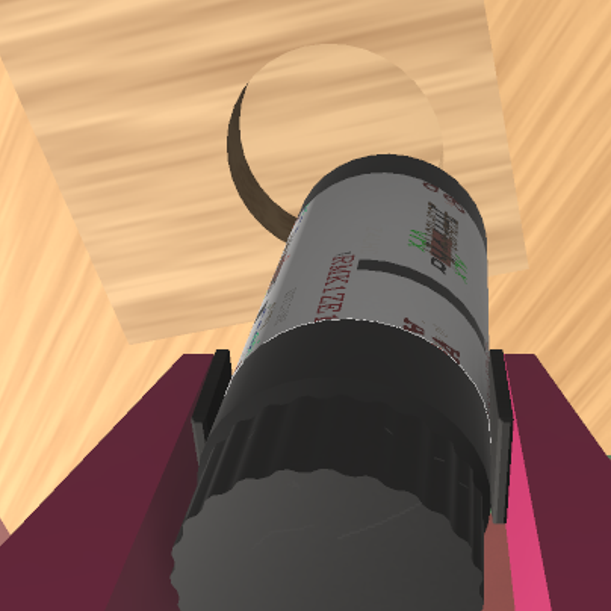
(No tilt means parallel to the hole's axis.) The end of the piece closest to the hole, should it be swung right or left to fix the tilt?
It should be swung left.

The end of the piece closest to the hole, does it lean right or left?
It leans right.

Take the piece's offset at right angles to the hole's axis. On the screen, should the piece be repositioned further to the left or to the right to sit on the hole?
It should be repositioned further to the left.

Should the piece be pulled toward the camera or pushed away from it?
pulled

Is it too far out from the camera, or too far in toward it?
Too far out from the camera, 9 mm.
